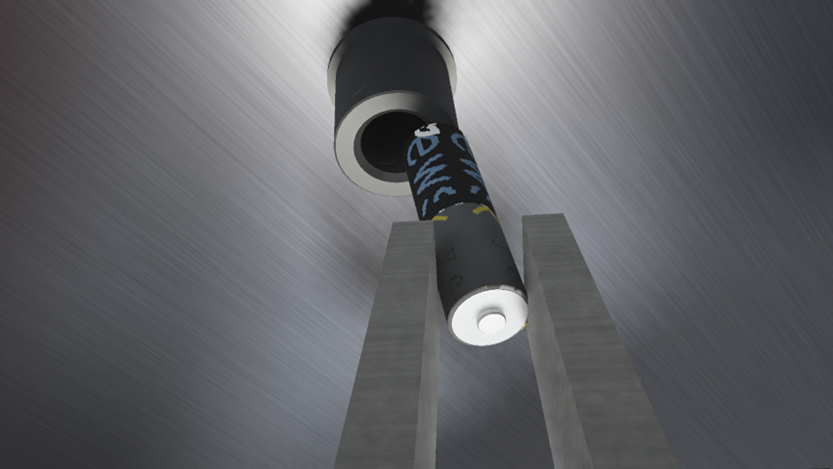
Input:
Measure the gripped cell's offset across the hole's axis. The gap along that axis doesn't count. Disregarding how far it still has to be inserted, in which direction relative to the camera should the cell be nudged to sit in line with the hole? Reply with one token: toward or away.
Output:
toward
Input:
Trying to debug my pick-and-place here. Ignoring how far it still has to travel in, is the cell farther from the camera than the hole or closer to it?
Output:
Farther
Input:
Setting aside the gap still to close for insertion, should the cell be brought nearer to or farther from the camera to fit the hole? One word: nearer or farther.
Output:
nearer
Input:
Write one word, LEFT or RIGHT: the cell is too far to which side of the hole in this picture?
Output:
RIGHT
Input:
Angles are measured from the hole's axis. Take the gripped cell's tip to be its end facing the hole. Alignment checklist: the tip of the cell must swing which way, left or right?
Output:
right
